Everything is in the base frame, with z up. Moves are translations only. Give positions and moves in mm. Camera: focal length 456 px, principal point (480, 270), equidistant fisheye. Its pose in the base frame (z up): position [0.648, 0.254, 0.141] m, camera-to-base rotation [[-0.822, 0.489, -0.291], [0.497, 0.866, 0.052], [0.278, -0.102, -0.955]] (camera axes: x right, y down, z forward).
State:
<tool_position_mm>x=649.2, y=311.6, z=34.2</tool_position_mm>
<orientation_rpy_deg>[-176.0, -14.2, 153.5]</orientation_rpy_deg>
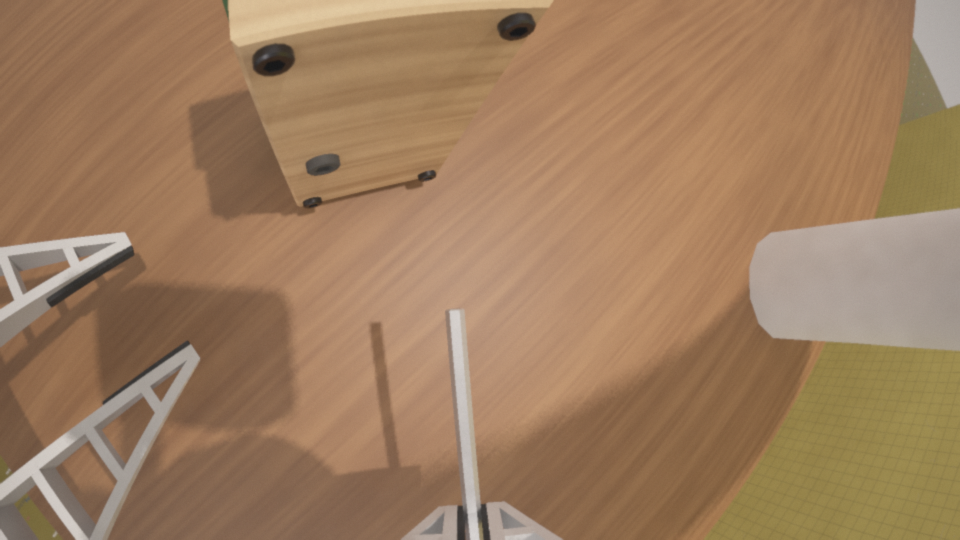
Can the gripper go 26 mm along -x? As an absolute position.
x=623.2, y=311.6, z=34.2
